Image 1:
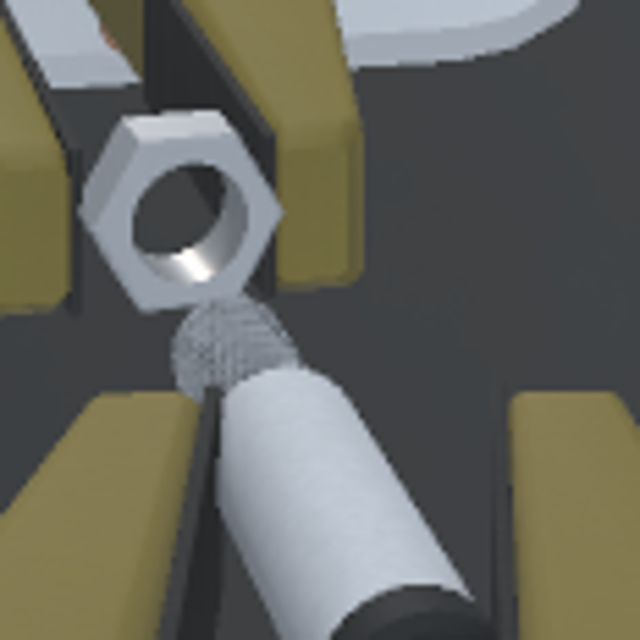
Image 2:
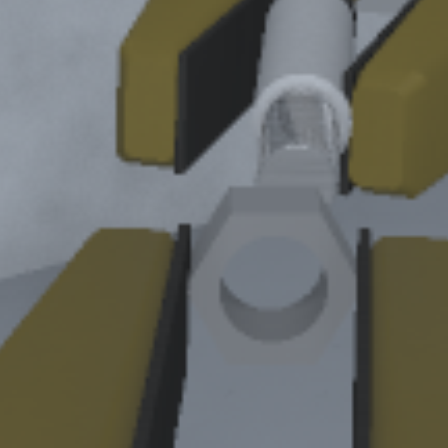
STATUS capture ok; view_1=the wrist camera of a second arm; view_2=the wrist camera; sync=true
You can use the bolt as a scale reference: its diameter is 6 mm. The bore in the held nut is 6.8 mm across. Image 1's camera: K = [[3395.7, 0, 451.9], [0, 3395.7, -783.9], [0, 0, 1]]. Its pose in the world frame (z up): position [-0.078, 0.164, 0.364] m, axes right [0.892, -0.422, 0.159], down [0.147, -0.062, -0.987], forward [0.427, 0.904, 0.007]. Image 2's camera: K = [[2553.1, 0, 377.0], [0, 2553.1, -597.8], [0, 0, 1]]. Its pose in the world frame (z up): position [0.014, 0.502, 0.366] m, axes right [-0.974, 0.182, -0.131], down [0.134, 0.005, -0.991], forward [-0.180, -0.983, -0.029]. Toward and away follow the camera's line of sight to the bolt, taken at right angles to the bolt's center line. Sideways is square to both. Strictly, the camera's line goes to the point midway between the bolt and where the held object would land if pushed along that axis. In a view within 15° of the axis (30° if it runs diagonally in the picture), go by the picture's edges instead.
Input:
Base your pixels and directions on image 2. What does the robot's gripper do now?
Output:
Tilt the held nut's back end 4 degrees left, pivoting on its leading end. Shift the held nut 1.2 mm right and 1.1 mm away from the camera. Then push it straight on.
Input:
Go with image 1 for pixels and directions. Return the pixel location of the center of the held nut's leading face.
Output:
(190, 223)
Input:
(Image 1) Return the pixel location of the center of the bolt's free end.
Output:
(227, 349)
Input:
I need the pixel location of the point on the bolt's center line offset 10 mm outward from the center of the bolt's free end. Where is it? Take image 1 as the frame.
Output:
(192, 285)
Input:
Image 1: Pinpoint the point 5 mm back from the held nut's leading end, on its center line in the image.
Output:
(168, 197)
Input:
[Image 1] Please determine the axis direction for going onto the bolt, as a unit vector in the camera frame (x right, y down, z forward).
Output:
[0.25, 0.02, -0.97]
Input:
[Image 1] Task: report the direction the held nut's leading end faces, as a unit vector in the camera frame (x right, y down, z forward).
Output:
[0.32, 0.02, -0.95]
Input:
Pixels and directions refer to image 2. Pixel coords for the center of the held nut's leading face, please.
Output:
(271, 257)
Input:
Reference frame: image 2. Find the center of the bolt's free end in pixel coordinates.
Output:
(296, 185)
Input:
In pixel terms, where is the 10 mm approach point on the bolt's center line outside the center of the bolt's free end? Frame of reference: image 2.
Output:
(291, 237)
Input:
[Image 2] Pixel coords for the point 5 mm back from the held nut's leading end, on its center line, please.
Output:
(273, 288)
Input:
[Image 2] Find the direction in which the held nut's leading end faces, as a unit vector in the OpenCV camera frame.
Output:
[-0.07, -0.05, 1.00]
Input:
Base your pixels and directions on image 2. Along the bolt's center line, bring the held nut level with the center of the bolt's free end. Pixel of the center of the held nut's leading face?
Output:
(280, 168)
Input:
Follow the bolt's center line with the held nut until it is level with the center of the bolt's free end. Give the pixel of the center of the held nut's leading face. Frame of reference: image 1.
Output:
(248, 324)
